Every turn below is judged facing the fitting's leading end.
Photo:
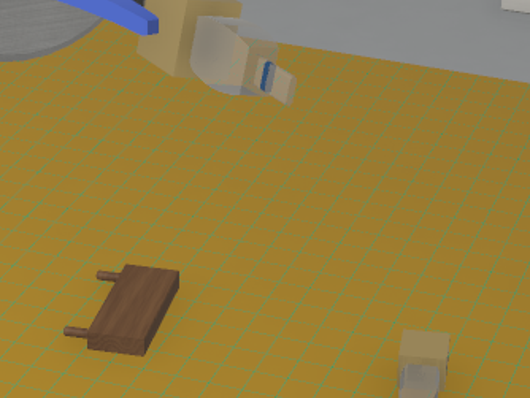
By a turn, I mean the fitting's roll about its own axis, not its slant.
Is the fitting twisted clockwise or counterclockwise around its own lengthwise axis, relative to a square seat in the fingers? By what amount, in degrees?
11.8° clockwise
